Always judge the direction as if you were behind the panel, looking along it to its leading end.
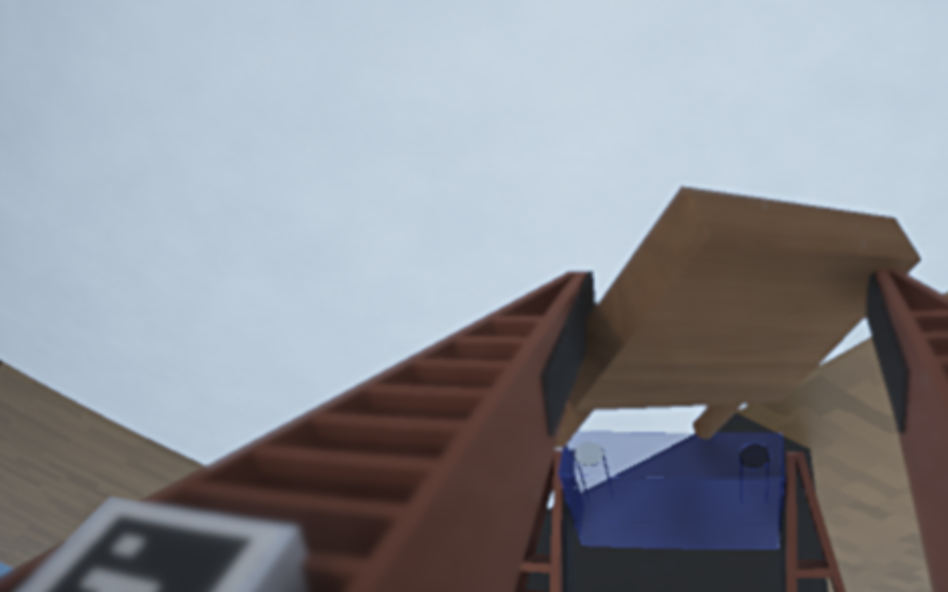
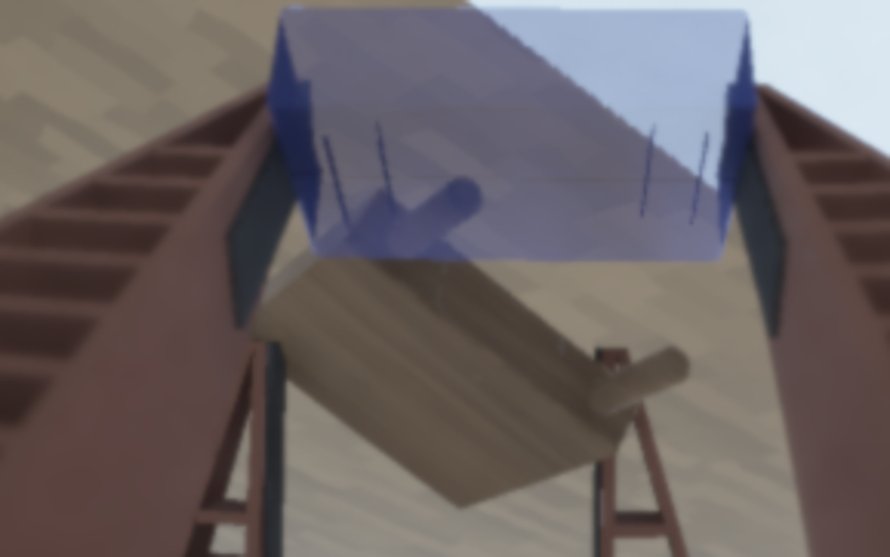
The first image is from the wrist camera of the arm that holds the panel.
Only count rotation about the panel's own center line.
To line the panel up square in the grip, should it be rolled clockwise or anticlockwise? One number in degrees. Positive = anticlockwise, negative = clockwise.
-27
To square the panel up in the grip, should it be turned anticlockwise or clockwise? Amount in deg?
Clockwise, 27°
